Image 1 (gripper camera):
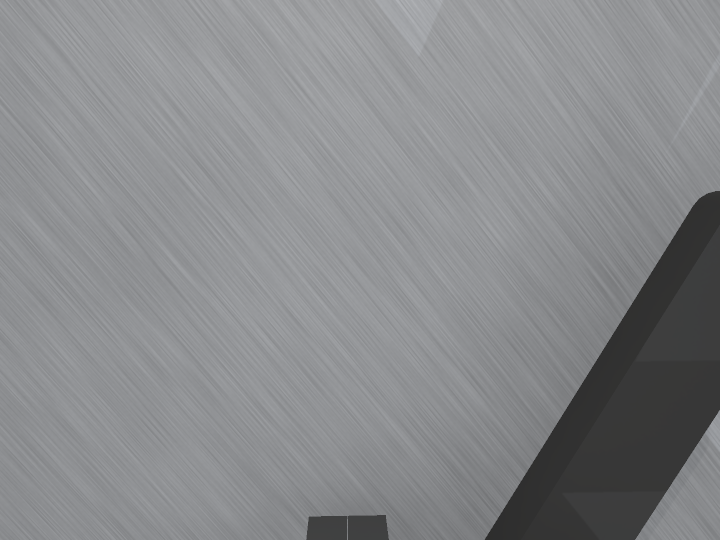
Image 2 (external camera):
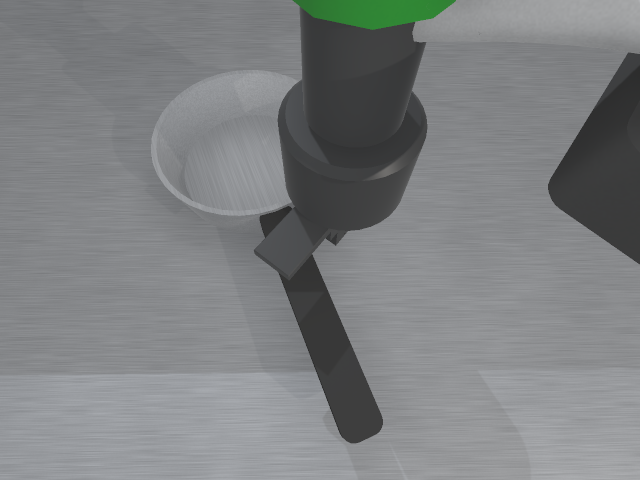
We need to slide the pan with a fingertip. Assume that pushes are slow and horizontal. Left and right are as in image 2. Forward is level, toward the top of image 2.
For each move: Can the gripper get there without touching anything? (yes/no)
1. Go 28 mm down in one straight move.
no
